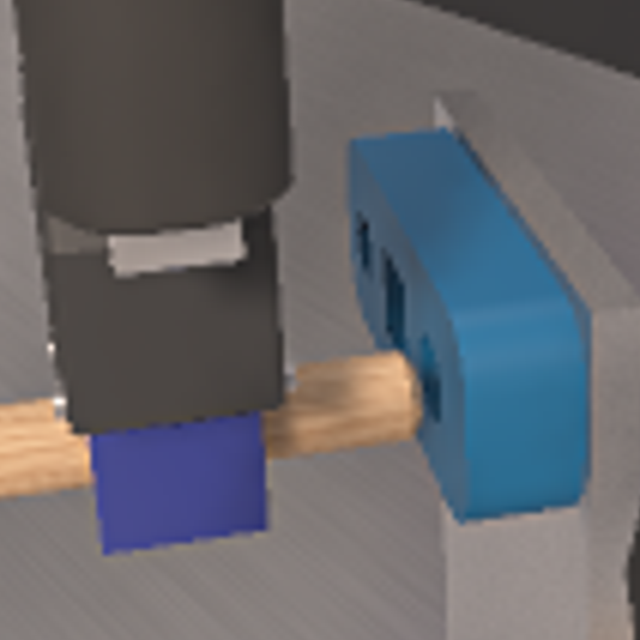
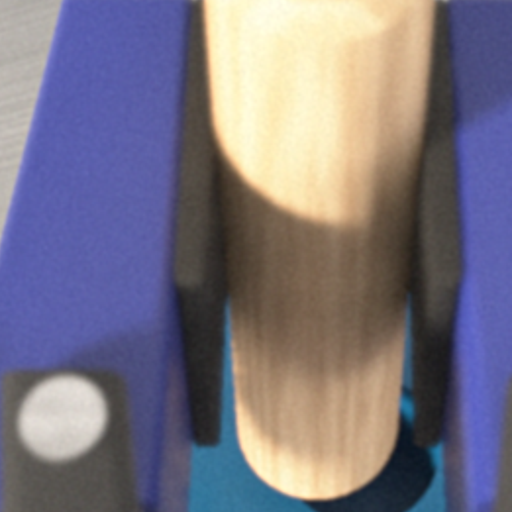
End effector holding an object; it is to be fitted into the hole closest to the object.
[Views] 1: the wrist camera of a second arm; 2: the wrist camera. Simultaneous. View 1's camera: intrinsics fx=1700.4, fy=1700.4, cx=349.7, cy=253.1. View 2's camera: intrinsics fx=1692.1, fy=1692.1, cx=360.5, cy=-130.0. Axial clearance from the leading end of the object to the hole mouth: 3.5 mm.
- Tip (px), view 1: (413, 394)
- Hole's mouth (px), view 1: (430, 378)
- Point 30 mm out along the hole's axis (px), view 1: (236, 405)
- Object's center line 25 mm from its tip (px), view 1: (249, 417)
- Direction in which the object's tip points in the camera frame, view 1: [0.98, -0.12, 0.16]
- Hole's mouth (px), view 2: (360, 446)
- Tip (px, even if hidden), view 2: (317, 427)
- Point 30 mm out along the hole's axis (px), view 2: (369, 276)
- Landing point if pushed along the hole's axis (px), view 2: (317, 445)
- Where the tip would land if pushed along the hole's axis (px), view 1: (436, 391)
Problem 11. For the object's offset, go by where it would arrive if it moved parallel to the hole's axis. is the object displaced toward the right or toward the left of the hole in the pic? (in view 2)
toward the left
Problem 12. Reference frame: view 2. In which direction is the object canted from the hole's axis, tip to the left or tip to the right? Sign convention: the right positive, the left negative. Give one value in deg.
0.0
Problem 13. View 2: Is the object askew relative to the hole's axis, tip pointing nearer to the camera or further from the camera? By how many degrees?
0.0°
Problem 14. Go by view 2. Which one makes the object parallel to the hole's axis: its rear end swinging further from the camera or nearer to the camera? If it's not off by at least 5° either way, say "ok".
ok
